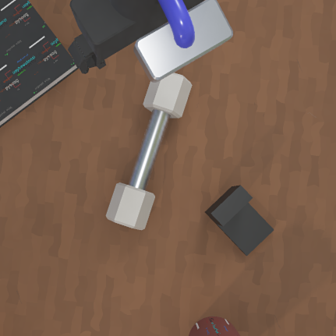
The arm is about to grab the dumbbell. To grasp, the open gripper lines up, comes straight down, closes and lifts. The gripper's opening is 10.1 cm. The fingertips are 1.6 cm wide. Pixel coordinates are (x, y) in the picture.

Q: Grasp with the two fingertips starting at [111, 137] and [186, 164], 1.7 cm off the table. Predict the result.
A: It's held firmly, and lifts cleanly.
